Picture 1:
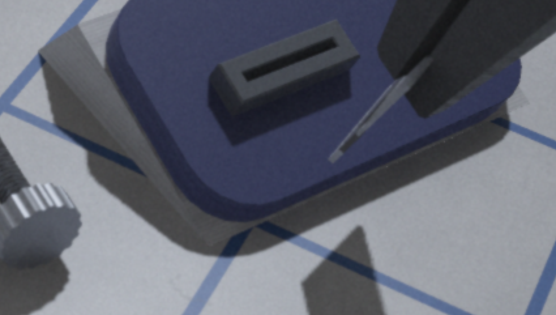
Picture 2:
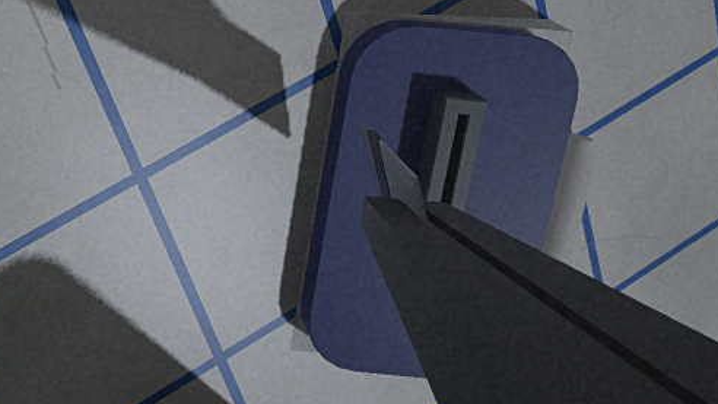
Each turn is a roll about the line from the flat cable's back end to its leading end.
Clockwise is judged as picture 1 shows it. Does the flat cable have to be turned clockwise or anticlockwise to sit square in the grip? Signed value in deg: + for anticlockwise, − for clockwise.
-22

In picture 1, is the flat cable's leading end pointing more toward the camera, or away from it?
away

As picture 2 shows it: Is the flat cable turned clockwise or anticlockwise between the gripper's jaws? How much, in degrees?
22° anticlockwise
